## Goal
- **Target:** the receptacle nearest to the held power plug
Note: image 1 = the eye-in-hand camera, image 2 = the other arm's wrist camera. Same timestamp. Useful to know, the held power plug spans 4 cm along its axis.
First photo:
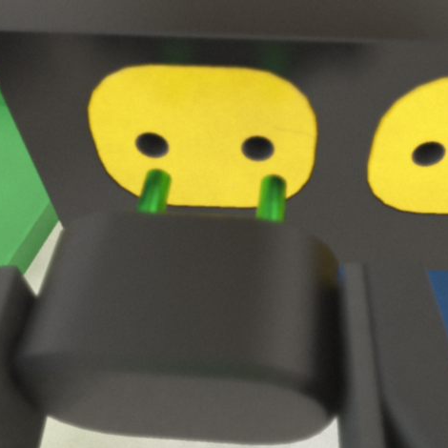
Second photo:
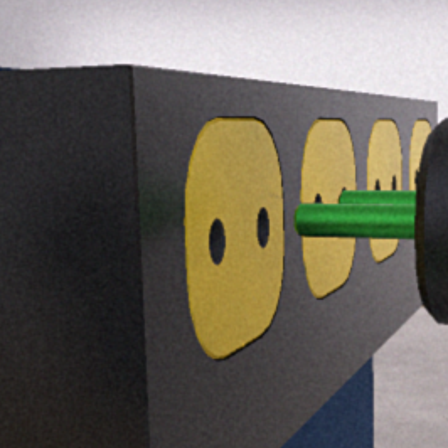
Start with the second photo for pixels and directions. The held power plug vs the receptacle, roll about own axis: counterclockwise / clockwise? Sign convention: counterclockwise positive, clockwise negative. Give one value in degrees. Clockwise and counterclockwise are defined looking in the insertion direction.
1

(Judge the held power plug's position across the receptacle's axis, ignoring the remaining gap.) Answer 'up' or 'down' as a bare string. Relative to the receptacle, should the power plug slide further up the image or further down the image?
down

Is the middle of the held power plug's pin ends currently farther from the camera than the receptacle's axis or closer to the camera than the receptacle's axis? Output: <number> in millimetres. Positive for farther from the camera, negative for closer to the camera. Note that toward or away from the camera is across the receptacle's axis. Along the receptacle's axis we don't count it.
2.8

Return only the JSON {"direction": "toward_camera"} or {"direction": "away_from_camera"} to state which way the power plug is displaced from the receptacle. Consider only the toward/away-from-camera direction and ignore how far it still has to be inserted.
{"direction": "away_from_camera"}

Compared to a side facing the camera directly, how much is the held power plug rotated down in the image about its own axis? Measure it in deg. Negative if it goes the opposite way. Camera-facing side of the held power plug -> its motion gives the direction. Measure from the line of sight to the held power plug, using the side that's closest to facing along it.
6

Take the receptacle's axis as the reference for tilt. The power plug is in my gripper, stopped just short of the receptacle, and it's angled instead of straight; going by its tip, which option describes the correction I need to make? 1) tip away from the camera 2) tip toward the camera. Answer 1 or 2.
2
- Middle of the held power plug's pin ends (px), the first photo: [216, 178]
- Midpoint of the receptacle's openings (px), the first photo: [205, 147]
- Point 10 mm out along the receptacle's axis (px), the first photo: [199, 187]
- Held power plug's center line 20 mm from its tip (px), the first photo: [198, 278]
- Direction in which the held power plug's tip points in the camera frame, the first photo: [0.07, -0.84, 0.54]
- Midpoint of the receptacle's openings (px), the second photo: [241, 234]
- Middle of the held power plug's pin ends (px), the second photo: [320, 212]
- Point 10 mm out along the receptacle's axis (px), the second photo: [311, 234]
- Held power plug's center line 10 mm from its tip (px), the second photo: [391, 213]
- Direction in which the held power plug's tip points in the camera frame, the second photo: [-0.93, -0.04, 0.36]
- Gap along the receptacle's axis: 10.6 mm
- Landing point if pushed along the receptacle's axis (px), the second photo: [248, 212]
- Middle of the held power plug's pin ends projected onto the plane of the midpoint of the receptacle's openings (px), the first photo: [221, 135]

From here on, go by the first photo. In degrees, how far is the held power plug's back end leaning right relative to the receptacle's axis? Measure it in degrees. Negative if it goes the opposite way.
-3

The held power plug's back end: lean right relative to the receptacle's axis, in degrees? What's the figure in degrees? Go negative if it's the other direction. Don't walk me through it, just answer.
-3
